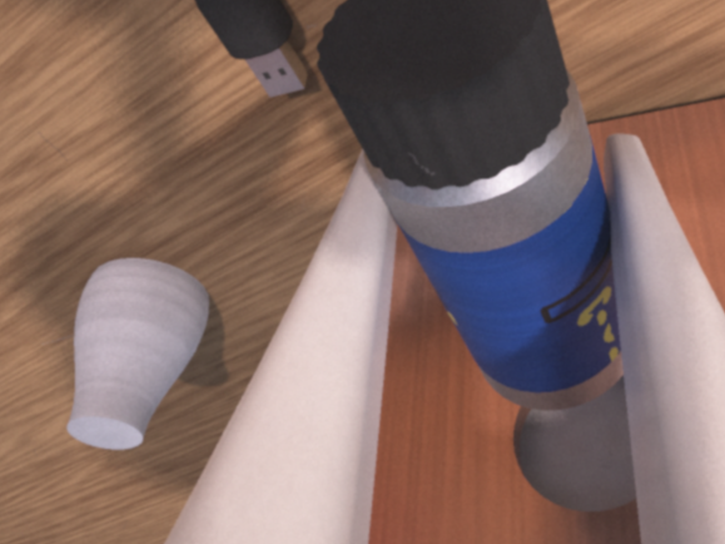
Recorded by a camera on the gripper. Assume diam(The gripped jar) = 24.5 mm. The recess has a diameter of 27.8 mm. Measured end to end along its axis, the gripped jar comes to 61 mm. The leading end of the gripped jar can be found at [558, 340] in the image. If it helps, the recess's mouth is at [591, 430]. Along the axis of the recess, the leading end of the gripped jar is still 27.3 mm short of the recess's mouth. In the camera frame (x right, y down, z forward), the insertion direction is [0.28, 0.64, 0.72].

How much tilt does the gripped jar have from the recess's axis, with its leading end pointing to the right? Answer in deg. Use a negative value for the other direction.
0

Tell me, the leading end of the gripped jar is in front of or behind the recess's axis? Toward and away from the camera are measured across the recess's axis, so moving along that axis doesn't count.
Behind

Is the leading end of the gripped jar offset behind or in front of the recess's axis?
Behind

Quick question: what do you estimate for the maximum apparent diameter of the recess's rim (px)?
162 px

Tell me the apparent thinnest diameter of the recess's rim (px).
151 px

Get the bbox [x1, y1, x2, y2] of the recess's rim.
[513, 358, 674, 511]

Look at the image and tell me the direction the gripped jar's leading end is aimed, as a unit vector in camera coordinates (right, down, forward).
[0.28, 0.63, 0.72]

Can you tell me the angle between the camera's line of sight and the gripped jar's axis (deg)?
33°

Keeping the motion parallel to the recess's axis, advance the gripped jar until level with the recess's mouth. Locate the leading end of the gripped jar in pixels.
[591, 422]
